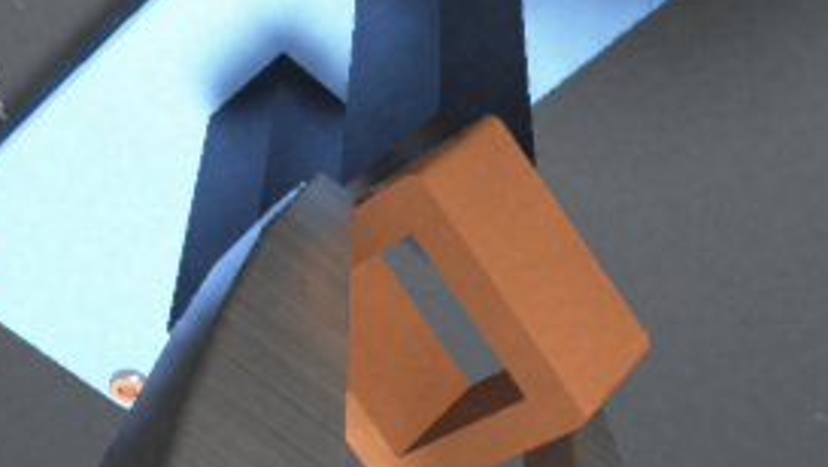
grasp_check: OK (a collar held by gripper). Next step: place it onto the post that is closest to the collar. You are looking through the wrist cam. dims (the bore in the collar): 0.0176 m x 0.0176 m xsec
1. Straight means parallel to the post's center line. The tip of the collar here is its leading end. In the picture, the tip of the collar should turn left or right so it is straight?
left
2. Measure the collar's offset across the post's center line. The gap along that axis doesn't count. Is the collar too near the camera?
Yes
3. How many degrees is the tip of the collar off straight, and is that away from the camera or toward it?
10°, away from the camera
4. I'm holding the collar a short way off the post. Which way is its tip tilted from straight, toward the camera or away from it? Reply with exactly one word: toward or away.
away
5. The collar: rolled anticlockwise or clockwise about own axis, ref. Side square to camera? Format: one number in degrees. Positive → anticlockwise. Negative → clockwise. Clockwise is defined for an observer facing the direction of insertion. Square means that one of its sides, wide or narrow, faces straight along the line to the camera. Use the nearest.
-10
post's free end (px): x=438, y=193
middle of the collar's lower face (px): x=480, y=281
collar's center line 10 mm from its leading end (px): x=427, y=330
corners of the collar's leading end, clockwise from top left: x=318, y=222, x=495, y=108, x=656, y=345, x=466, y=434
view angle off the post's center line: 37 deg
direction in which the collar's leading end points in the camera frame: [0.50, -0.41, 0.76]
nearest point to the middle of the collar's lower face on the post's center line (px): x=437, y=309
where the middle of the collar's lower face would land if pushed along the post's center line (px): x=476, y=166
